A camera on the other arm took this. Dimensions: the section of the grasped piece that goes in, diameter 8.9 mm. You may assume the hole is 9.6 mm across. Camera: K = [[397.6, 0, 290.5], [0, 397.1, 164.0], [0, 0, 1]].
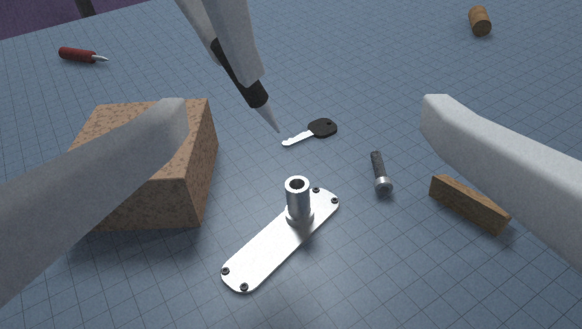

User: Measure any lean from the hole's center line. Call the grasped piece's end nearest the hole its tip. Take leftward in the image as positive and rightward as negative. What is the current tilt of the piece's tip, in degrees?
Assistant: -21°
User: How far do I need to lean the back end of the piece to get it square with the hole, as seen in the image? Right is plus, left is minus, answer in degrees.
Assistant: 21°
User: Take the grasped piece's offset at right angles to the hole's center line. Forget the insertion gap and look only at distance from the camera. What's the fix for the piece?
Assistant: Move it toward the camera.
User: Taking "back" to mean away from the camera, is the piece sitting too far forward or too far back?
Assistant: too far back
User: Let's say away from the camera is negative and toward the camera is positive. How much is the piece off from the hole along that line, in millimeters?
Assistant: -8 mm
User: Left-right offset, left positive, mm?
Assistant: 7 mm
